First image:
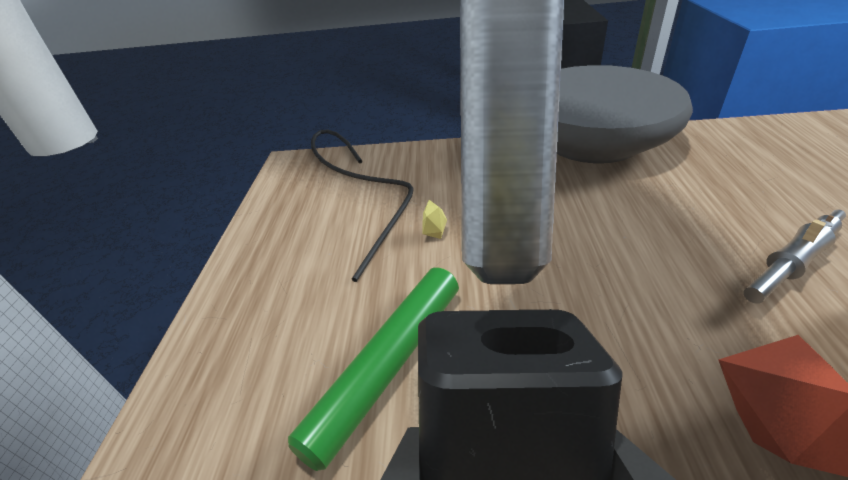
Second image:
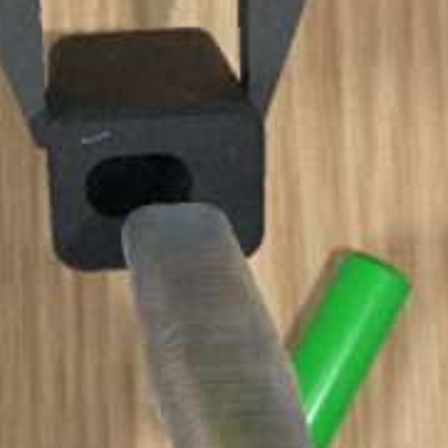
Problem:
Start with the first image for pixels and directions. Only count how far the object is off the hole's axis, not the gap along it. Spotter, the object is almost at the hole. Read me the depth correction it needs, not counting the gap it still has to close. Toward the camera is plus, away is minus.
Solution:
+1 mm
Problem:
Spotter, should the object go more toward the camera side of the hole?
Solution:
Yes
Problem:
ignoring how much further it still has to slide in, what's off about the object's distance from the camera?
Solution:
it's too far
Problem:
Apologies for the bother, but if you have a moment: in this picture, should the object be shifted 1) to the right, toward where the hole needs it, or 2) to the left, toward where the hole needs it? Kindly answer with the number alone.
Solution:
1
